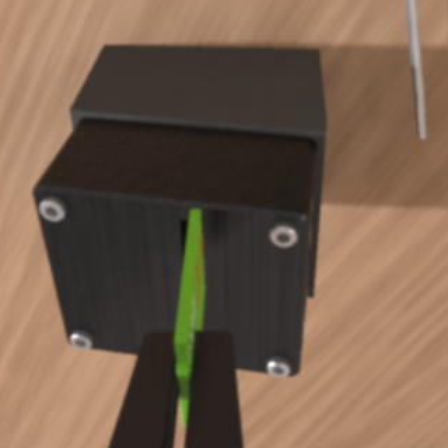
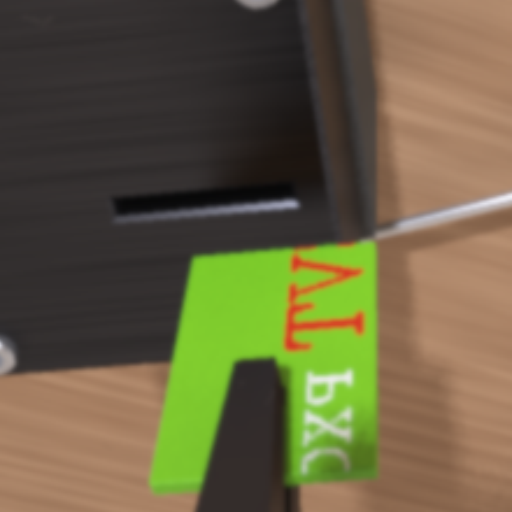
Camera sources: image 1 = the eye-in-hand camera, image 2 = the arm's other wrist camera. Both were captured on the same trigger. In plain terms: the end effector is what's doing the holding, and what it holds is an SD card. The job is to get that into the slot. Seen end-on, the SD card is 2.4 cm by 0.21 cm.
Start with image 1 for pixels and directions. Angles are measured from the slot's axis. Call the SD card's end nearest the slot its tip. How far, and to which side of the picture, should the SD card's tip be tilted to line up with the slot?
8° to the right
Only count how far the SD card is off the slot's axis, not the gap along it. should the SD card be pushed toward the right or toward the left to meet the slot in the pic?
toward the left
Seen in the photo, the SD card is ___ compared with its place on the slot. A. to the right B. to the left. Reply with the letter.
A
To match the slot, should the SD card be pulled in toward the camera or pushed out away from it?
Pushed out
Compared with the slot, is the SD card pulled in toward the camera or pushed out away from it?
Pulled in
